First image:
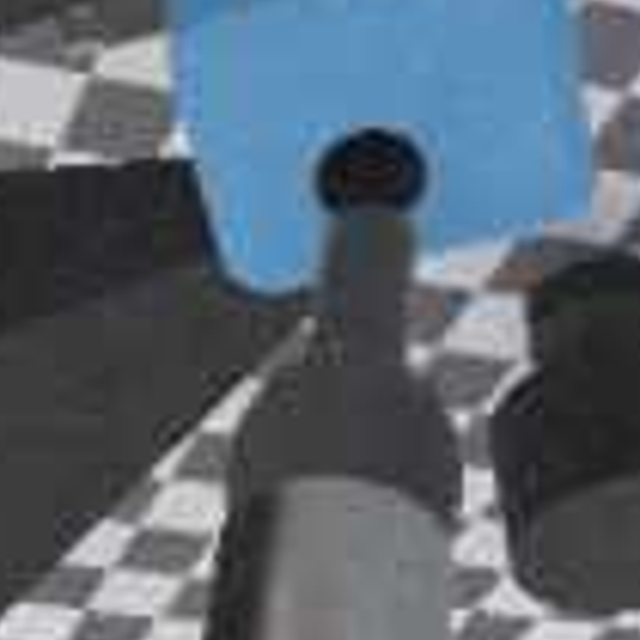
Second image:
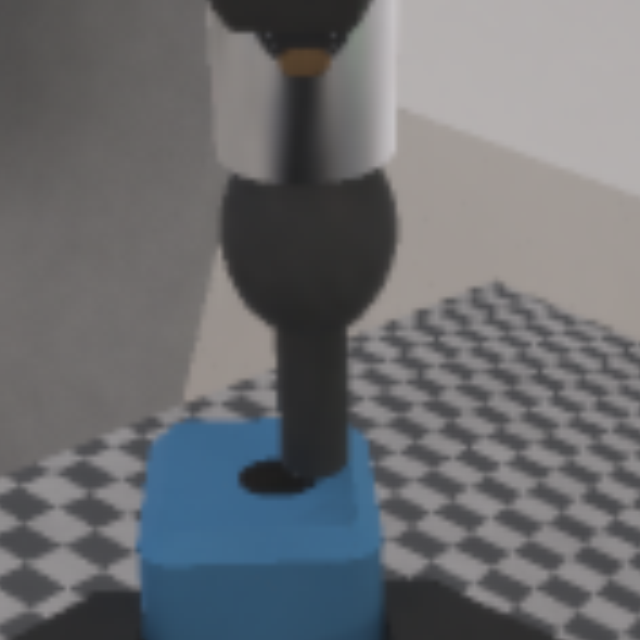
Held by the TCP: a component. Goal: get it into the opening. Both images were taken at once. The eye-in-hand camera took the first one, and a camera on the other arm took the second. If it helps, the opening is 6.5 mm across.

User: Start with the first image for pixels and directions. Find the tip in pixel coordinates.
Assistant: [370, 241]

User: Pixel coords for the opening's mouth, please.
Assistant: [370, 178]

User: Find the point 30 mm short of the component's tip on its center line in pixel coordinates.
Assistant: [329, 606]

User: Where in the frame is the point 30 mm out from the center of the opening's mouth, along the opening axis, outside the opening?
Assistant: [405, 533]

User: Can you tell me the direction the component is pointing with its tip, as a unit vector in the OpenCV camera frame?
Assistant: [0.14, -0.79, 0.59]

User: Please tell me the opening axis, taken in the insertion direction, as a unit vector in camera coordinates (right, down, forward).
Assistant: [0.01, -0.79, 0.62]

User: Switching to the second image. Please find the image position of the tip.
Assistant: [314, 460]

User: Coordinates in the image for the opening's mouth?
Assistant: [278, 477]

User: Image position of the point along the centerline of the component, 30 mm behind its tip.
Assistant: [304, 105]

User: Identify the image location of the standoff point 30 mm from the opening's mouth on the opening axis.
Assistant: [267, 113]

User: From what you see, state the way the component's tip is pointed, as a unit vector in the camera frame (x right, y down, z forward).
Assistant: [0.04, 0.81, 0.59]

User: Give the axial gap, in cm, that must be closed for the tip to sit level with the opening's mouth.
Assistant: 0.18 cm

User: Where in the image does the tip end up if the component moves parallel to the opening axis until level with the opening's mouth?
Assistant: [315, 480]

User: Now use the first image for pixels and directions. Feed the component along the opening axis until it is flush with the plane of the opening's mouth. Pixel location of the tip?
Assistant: [368, 221]

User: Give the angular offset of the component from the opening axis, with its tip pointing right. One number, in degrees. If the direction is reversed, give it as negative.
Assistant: 7

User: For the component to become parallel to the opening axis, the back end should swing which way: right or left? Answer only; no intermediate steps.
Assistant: Right

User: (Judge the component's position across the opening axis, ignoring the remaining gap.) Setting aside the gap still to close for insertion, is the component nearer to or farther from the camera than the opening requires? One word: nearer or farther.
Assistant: farther

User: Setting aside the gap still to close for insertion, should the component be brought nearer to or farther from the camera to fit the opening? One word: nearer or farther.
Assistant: nearer
